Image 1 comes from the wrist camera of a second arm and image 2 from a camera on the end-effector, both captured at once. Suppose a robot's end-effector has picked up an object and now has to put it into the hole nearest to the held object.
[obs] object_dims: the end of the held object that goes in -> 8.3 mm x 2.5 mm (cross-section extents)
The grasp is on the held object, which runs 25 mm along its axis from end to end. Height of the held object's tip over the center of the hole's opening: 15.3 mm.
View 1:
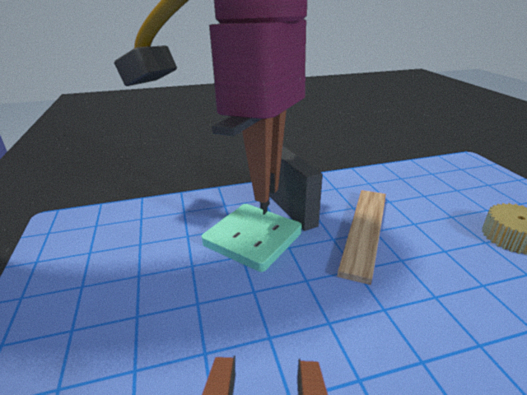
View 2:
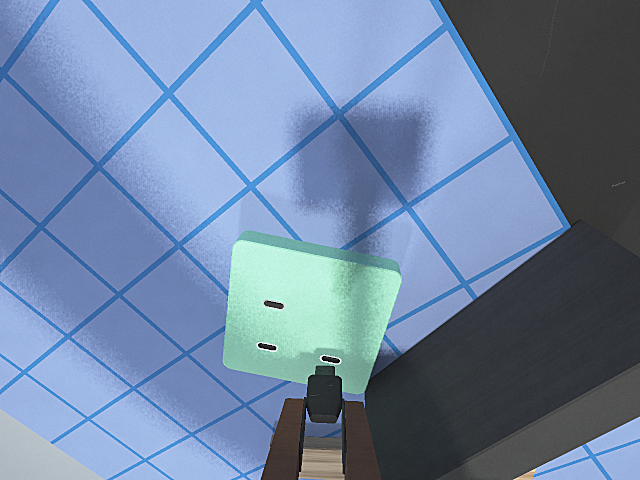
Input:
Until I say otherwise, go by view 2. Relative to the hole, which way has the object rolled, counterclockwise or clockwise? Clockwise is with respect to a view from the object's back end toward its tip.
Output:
counterclockwise
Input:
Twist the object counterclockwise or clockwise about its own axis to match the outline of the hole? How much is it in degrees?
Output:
clockwise, 9°
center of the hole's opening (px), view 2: (330, 359)
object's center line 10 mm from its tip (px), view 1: (264, 203)
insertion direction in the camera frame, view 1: [0.01, 0.86, 0.51]
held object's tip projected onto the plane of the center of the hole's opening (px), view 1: (265, 226)
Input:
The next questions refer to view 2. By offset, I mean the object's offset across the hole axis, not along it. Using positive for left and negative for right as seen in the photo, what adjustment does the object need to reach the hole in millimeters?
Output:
-2.1 mm
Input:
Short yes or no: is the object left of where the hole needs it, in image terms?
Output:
Yes
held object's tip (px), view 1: (265, 213)
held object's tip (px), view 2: (325, 367)
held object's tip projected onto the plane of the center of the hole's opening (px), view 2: (327, 342)
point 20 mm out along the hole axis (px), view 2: (327, 394)
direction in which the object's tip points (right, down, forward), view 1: [0.03, 0.89, 0.46]
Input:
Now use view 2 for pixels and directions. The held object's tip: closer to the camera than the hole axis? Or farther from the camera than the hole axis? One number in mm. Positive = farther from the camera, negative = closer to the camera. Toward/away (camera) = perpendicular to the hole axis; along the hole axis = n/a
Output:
-10.2
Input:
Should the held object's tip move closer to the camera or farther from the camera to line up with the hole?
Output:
farther
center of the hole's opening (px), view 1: (275, 227)
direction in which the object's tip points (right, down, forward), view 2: [0.04, -0.38, 0.92]
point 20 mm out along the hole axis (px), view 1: (275, 210)
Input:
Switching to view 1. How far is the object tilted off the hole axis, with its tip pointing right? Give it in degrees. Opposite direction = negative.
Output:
1
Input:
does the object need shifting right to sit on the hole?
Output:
yes
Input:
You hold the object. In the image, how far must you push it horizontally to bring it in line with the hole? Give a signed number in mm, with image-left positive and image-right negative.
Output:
-10.1 mm
